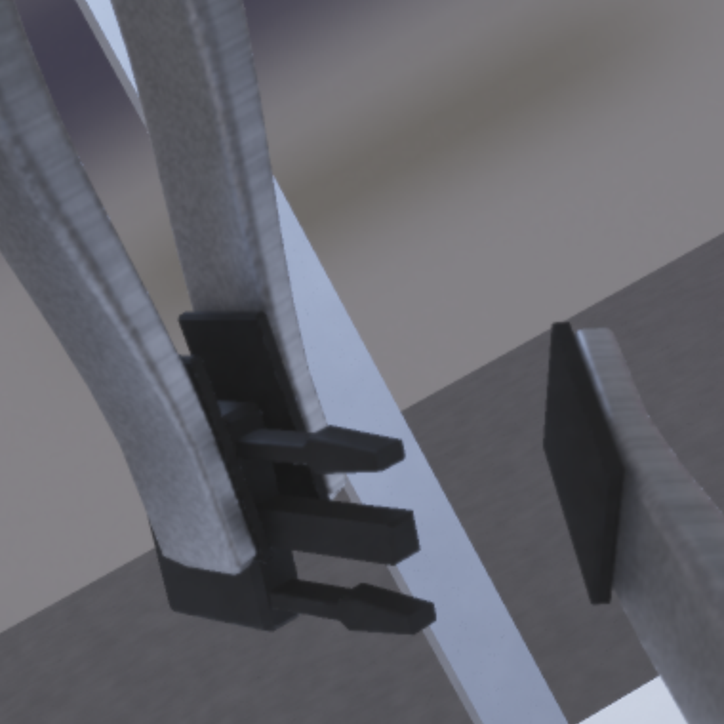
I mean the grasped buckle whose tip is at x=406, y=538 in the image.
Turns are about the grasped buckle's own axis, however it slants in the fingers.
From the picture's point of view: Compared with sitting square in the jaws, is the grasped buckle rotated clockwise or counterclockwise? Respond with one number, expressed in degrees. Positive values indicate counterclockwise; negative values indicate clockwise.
-9
